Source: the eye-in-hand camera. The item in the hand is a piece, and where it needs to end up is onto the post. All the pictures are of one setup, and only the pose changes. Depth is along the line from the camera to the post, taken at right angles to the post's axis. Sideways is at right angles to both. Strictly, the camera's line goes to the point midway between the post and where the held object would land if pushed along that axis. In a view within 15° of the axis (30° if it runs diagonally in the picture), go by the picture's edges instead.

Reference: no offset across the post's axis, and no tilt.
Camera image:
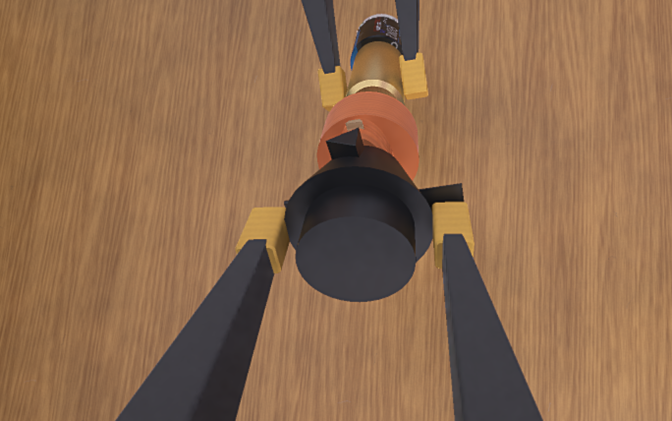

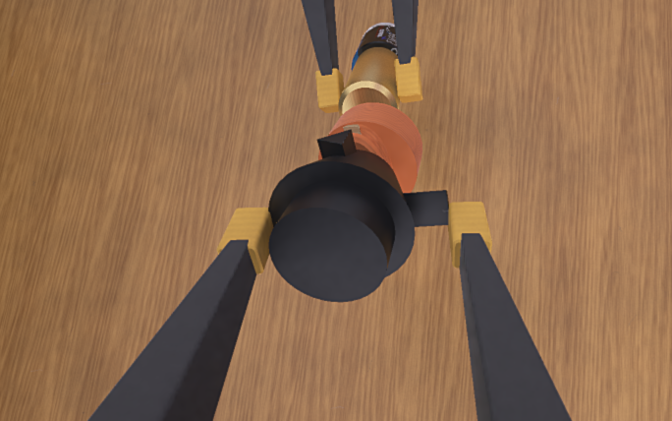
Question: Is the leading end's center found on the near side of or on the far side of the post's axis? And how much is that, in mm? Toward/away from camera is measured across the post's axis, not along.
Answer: Far side, 1 mm
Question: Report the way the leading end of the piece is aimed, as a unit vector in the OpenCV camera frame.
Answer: [0.10, -0.53, 0.84]

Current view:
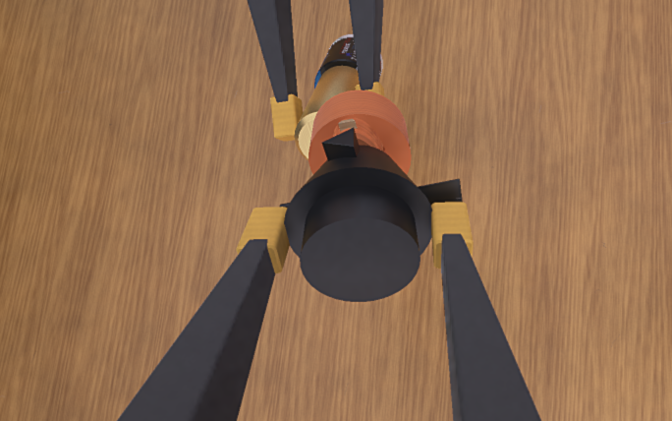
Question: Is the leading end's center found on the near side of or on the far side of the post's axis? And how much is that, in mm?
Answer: Near side, 10 mm
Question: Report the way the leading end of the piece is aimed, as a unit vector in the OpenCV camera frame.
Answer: [-0.11, -0.62, 0.78]

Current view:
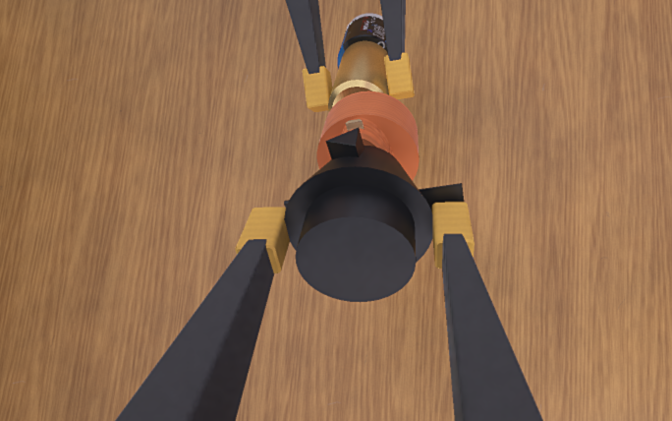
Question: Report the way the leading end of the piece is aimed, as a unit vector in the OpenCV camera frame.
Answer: [-0.03, -0.61, 0.79]

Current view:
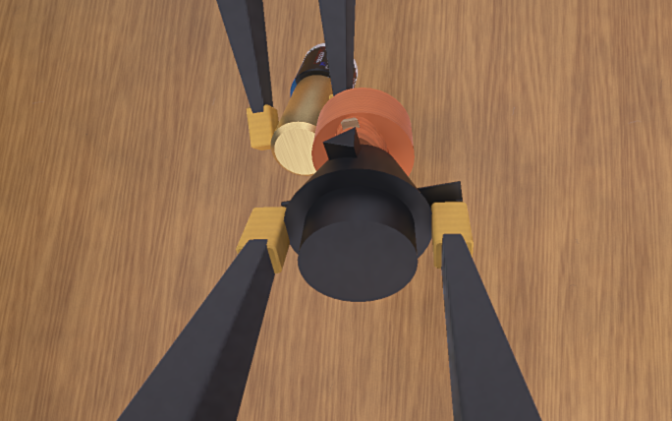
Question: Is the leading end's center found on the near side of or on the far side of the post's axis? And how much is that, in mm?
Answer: Near side, 19 mm
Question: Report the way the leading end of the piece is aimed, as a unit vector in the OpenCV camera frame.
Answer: [-0.07, -0.64, 0.77]
